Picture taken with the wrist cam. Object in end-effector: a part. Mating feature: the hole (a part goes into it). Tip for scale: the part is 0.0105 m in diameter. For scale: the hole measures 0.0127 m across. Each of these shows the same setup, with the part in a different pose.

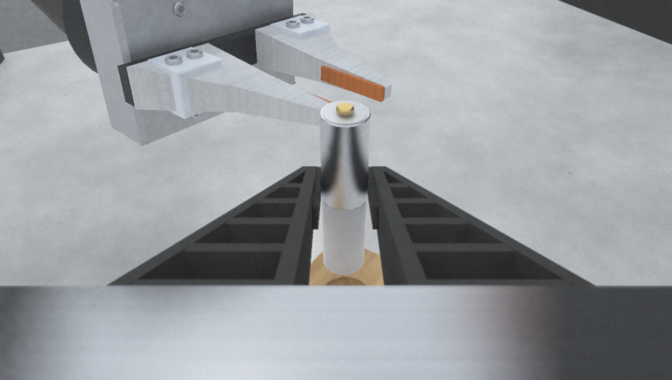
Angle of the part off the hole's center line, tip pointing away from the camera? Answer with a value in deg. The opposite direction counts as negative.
-0.1

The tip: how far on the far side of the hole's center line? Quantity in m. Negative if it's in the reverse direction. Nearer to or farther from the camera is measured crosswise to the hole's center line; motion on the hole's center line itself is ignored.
0.0050

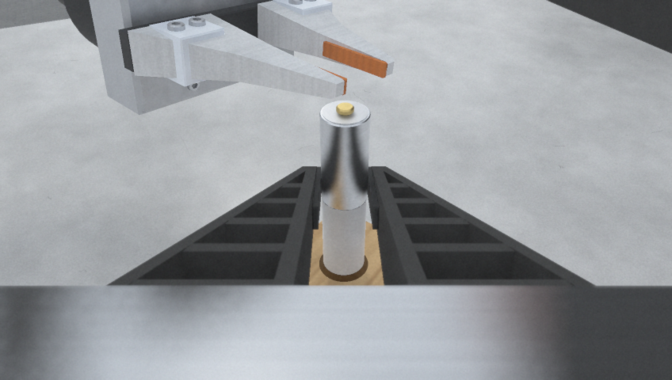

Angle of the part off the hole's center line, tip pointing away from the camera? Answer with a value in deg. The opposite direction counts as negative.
0.0

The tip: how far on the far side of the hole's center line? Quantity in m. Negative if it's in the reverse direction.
0.0000

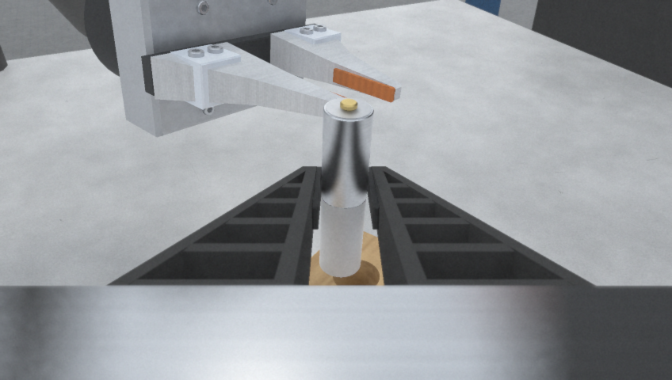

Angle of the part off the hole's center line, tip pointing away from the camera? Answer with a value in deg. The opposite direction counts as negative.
0.2

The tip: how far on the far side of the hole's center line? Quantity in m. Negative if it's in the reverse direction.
-0.0037
